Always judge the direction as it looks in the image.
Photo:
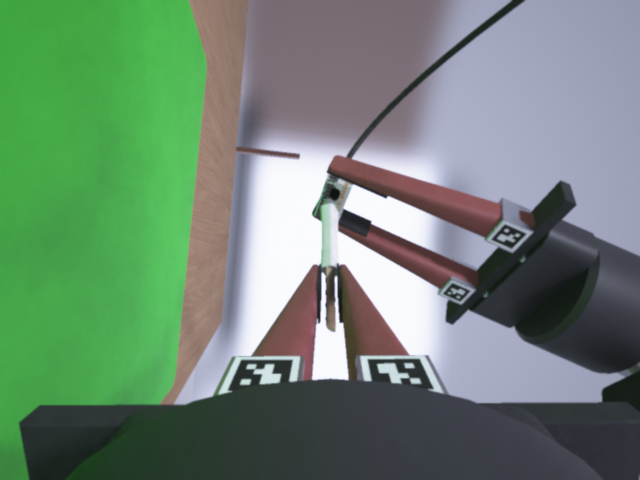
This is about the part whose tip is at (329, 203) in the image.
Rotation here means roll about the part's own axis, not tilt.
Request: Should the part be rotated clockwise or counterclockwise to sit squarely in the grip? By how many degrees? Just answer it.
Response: Clockwise, 21 degrees
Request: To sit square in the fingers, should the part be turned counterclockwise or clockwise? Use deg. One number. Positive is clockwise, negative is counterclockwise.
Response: 21
